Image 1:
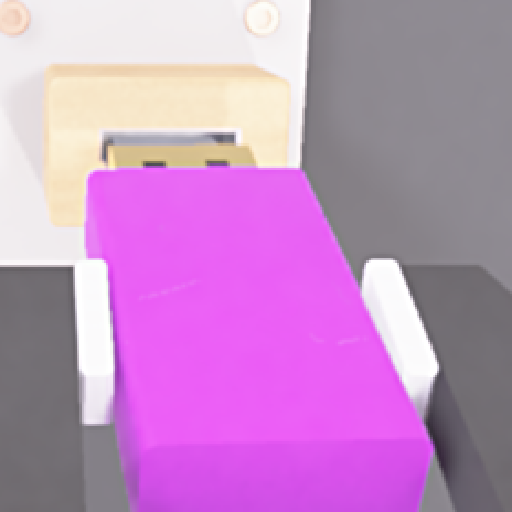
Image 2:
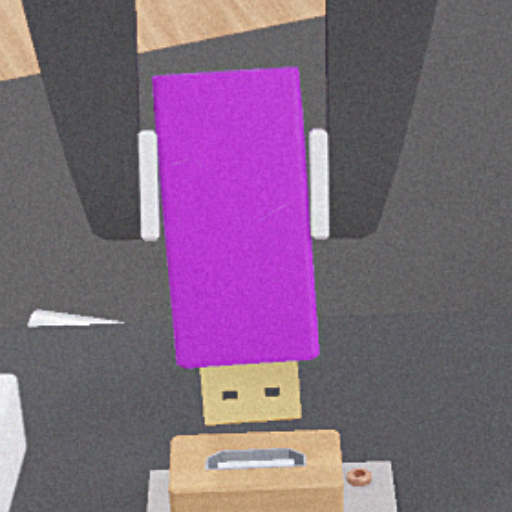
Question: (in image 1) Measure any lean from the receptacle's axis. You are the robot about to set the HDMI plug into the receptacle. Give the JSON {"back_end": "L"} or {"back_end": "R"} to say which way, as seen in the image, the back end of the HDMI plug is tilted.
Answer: {"back_end": "R"}

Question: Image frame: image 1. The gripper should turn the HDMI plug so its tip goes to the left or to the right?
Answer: So the tip goes to the right.

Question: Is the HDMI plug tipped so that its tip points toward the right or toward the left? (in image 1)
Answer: Its tip points toward the left.

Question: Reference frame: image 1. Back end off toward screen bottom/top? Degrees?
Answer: Toward screen bottom, 18°

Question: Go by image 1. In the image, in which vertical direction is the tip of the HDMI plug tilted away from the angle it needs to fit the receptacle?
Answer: Up

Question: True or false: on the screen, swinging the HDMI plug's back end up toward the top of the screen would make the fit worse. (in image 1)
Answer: False
